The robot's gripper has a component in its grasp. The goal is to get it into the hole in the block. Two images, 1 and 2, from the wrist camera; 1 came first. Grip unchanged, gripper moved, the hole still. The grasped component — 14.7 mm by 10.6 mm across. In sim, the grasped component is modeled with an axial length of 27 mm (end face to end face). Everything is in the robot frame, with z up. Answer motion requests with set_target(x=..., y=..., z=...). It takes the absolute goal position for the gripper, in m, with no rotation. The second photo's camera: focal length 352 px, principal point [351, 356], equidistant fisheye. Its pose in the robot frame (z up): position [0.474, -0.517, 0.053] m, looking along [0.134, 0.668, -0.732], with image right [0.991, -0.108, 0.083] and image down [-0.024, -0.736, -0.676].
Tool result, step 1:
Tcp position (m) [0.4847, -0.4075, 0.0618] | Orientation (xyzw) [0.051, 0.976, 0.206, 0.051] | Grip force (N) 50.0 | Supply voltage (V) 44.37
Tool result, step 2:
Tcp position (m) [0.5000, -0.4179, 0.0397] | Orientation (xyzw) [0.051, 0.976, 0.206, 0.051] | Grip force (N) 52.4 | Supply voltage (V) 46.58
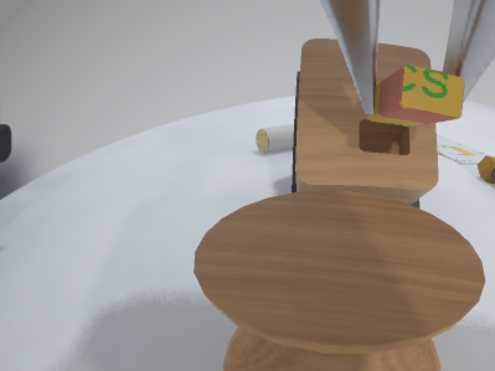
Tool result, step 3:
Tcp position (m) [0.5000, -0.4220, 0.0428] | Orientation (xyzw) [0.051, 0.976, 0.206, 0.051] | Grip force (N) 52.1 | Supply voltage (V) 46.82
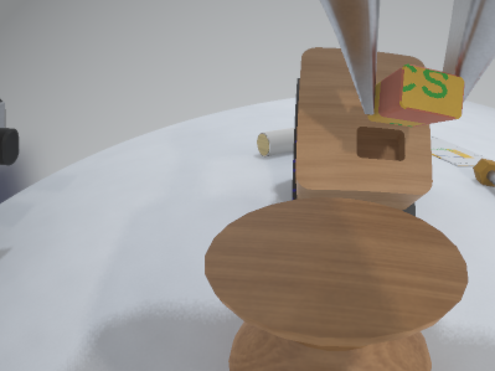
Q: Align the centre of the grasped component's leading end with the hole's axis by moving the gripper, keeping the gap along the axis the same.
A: set_target(x=0.4993, y=-0.4257, z=0.0379)

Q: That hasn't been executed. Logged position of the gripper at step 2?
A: [0.5000, -0.4179, 0.0397]

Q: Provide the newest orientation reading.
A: [0.051, 0.976, 0.206, 0.051]

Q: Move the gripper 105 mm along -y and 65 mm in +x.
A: set_target(x=0.5650, y=-0.5270, z=0.0428)
